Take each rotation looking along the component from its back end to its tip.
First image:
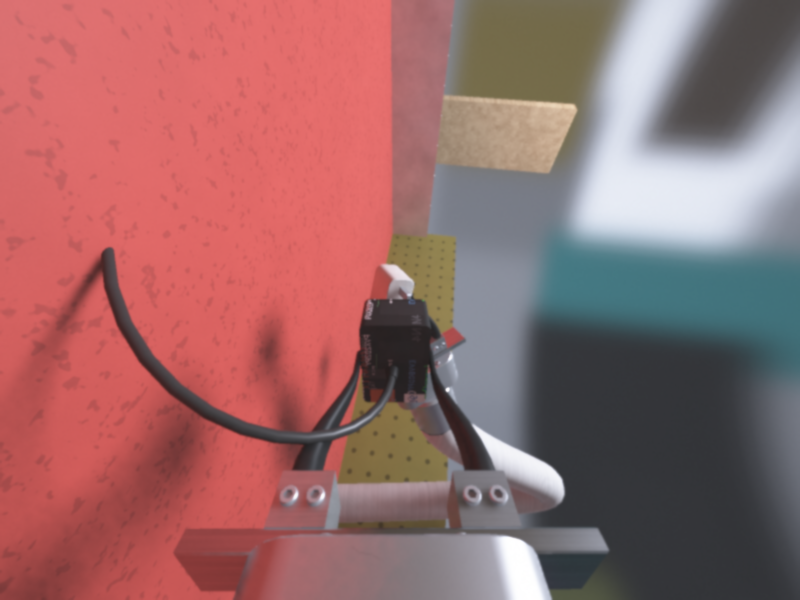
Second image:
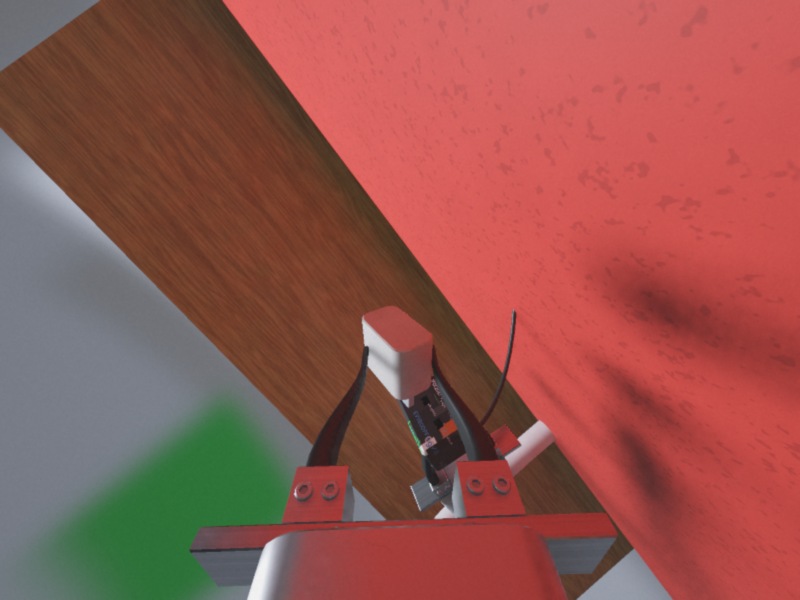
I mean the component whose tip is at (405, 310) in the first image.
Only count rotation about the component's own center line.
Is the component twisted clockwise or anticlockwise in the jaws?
Anticlockwise

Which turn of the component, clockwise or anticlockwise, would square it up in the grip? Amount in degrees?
32° clockwise
